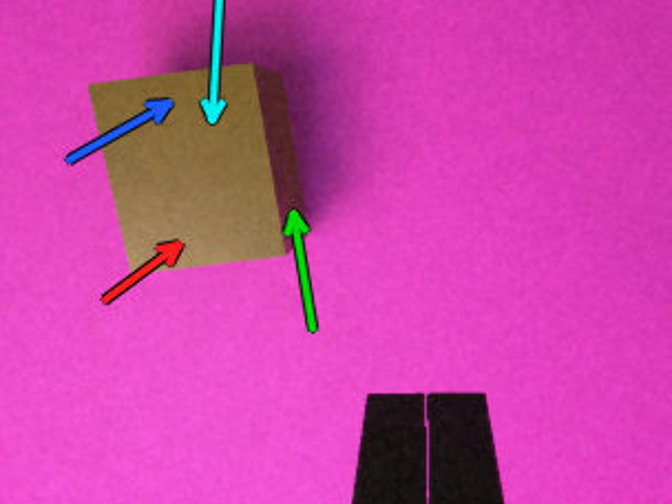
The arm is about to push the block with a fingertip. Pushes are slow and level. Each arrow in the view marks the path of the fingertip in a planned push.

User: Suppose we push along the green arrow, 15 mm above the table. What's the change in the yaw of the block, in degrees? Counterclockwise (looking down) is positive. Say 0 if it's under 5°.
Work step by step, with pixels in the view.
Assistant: The push goes from (312, 328) to (293, 213).
In the view, it goes mostly up.
The center of mass is at (211, 168). Projected to the push's height, it's at (217, 167).
The push's line passes right of the center of mass.
Pushing up, right of the center of mass, turns it counterclockwise.
Answer: 14
